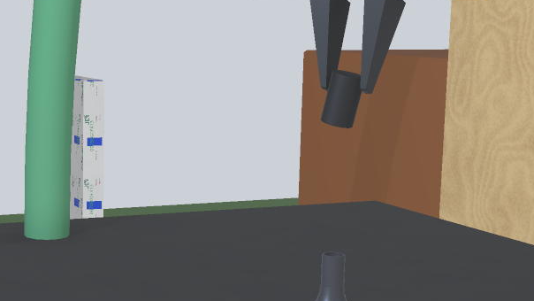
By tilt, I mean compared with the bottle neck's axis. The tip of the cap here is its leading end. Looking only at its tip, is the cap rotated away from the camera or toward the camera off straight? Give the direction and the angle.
Away from the camera, 6.1°

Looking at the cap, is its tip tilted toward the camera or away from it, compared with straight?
away

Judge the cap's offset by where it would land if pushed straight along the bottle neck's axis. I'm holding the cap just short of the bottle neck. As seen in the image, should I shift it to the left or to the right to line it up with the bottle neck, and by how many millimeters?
To the right, 1.4 mm

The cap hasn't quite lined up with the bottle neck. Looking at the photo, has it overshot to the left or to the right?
It has overshot to the left.

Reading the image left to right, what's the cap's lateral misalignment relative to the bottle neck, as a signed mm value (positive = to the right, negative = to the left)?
-1.4 mm

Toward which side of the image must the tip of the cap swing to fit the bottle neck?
Right

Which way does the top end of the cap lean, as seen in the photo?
Right
